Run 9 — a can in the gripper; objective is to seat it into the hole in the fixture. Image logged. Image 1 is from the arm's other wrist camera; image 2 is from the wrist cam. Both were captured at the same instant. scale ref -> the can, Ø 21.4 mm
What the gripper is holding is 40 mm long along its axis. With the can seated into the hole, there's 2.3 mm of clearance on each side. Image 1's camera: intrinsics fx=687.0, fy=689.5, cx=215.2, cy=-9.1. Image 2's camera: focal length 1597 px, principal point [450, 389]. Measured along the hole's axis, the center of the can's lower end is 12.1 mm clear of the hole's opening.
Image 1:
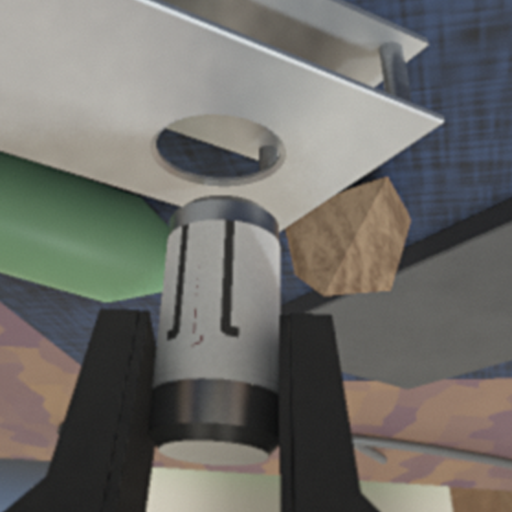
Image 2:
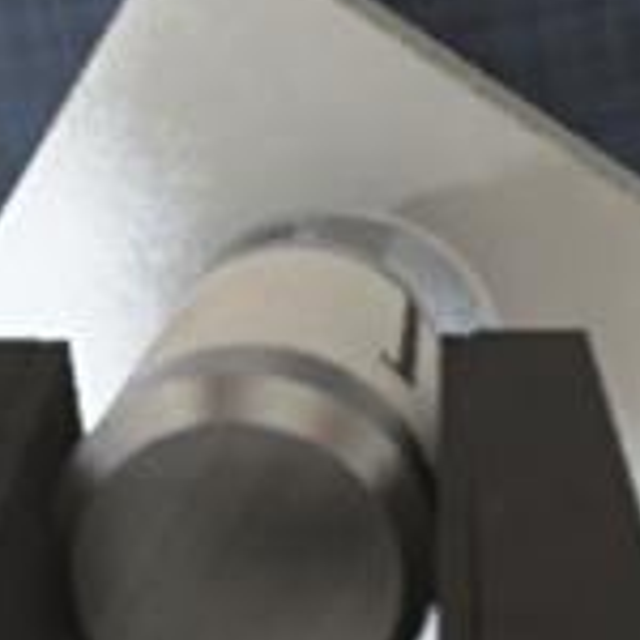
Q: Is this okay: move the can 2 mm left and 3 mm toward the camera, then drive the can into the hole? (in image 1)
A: Yes. It's already straight, so go ahead.
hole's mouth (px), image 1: [218, 153]
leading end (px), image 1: [224, 216]
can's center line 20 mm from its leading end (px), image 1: [219, 322]
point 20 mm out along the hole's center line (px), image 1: [212, 247]
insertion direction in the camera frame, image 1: [0.05, -0.72, 0.69]
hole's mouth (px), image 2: [340, 370]
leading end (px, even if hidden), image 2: [305, 370]
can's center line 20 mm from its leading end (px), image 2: [277, 455]
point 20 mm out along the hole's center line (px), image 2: [320, 445]
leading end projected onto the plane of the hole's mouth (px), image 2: [318, 331]
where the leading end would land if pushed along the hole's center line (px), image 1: [227, 161]
